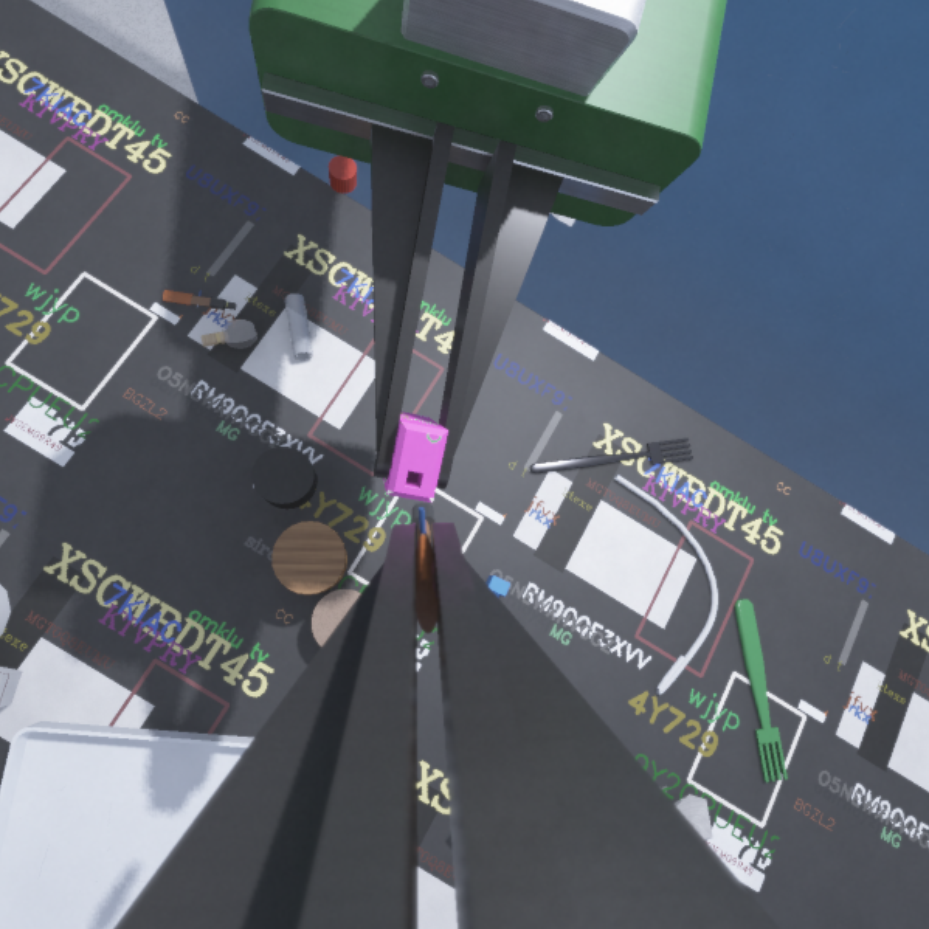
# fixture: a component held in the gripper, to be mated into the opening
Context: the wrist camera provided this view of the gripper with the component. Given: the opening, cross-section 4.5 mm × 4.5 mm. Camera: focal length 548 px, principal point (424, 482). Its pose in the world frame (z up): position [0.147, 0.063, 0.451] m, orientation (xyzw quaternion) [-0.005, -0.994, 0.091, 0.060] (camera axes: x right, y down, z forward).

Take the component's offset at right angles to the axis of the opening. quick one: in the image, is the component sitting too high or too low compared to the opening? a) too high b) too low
b

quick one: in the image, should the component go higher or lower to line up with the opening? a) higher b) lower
a

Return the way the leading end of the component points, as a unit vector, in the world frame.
[-0.10, -0.40, -0.91]

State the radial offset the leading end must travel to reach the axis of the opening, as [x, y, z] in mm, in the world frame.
[0.3, -3.5, 1.4]

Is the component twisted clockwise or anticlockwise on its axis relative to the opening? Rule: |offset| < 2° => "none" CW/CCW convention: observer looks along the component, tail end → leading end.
anticlockwise

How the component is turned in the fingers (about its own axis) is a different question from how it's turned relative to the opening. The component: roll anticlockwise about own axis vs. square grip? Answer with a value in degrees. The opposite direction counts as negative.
2

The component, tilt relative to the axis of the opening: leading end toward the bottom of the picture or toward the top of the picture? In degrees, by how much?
1° up

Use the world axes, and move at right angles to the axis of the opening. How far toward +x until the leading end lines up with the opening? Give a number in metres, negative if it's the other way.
0.0003

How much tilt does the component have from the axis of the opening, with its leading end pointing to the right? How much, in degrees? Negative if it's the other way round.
6
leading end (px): (423, 510)
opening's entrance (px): (414, 479)
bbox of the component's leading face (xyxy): [414, 501, 431, 518]
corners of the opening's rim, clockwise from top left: (408, 470), (423, 473), (420, 488), (405, 485)
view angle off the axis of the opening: 13°

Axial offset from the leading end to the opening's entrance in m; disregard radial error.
Hard to tell when looking along the axis: probably 0.0140 to 0.0320 m. A side view would settle it.
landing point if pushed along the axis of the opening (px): (415, 492)
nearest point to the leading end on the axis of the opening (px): (422, 495)
